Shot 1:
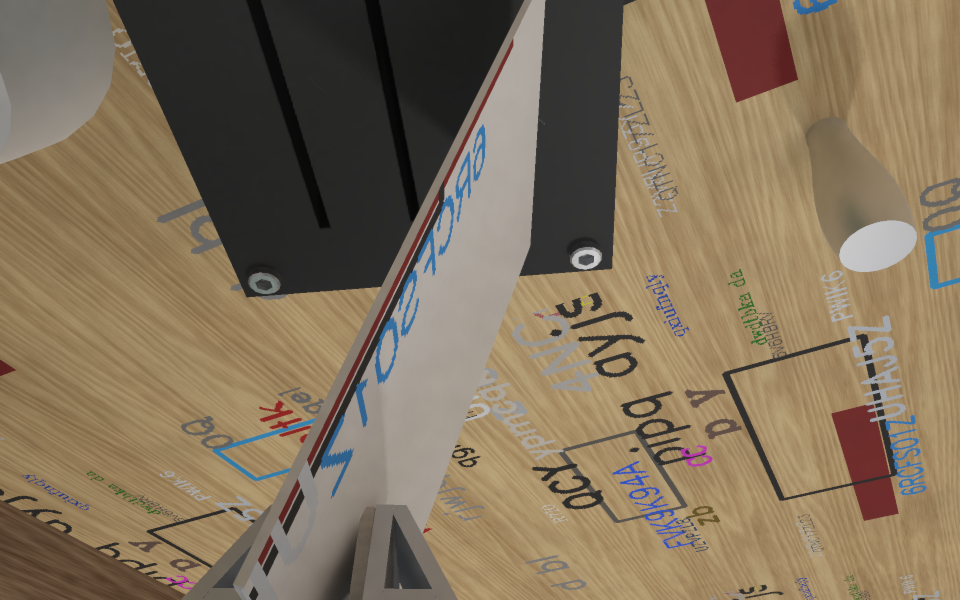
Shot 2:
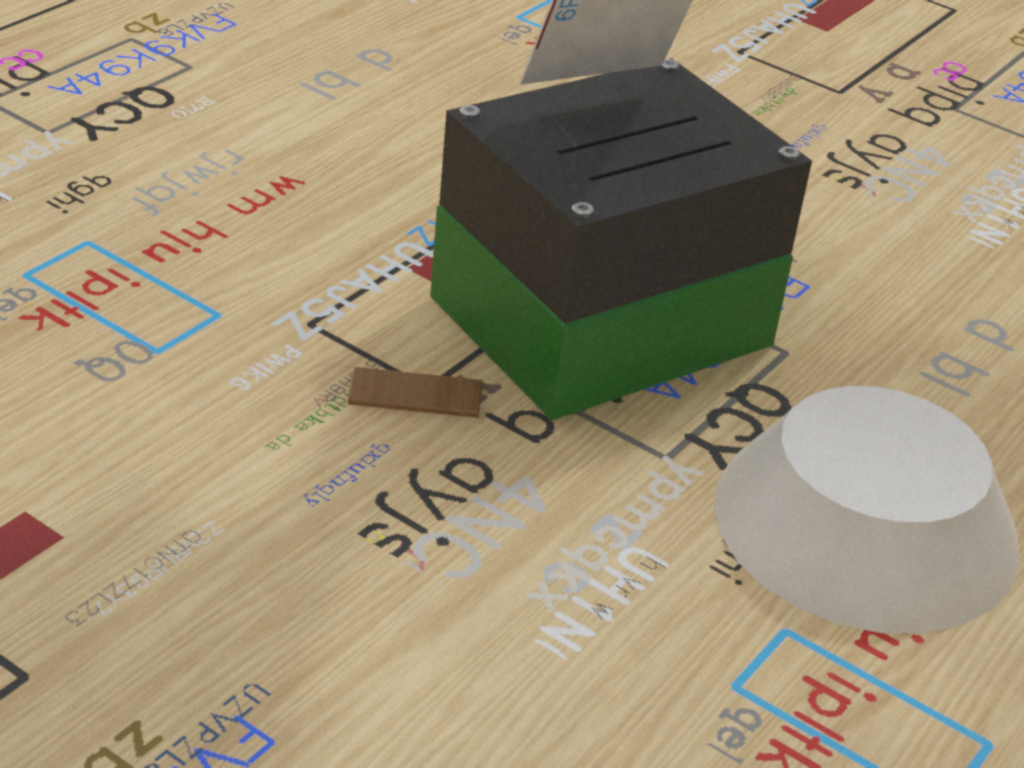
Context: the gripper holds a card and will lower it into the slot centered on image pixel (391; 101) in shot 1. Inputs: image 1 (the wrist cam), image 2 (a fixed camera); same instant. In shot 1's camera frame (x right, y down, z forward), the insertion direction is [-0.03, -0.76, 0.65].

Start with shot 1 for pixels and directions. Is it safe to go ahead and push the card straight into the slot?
No. Tilt the card's tail end 19° right and 2° towards the camera, pivoting on its tip. Twist it 5° counterclockwise, as seen from its tail end. Shift the card 23 mm left and 2 mm away from the camera. Then push it straight in.

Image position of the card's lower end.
[534, 127]

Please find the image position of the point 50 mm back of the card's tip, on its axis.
[426, 387]

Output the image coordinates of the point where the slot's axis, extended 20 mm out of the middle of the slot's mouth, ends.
[386, 182]

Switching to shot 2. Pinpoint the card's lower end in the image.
[592, 74]

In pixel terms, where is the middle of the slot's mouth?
[629, 134]

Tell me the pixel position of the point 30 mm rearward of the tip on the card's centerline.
[621, 6]

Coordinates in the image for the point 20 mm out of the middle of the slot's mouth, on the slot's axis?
[637, 79]

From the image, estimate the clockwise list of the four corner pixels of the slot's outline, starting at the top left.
[557, 150], [694, 116], [698, 119], [561, 154]

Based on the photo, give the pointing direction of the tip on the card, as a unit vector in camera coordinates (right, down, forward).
[-0.27, 0.57, 0.78]

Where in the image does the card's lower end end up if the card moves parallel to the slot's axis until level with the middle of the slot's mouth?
[588, 102]

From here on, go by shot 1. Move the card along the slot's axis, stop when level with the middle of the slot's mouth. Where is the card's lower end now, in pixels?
[530, 87]

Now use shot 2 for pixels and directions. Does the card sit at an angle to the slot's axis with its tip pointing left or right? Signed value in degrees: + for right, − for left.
-12
